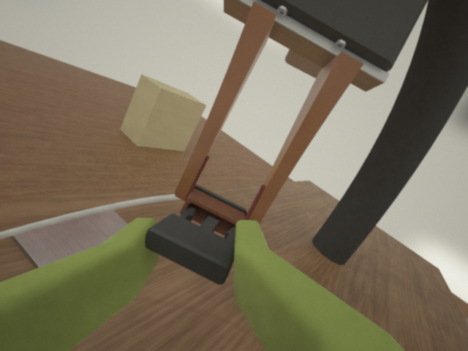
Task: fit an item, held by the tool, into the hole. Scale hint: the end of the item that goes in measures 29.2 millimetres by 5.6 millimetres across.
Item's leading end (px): (212, 222)
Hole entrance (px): (212, 219)
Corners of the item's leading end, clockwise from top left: (191, 206), (238, 229), (233, 239), (187, 216)
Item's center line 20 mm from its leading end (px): (200, 237)
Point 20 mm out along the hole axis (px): (207, 236)
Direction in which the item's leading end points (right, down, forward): [0.17, -0.13, 0.98]
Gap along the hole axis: 3.3 mm
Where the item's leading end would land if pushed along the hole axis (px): (212, 220)
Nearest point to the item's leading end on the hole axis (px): (211, 222)

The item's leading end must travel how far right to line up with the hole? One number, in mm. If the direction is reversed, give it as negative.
-0.2

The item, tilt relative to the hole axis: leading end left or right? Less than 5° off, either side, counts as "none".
Right

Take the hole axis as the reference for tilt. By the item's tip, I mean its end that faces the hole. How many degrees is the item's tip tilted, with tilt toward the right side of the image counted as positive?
9.0°

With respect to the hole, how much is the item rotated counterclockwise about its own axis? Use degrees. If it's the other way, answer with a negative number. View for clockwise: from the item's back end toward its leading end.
4.5

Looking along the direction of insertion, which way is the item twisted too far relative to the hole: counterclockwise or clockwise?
counterclockwise

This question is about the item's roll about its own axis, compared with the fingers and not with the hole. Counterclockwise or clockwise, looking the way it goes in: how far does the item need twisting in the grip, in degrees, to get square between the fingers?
counterclockwise, 22.4 degrees

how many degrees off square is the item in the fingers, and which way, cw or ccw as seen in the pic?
22.4° cw

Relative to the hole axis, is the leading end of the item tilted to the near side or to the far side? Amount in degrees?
1.0° to the far side
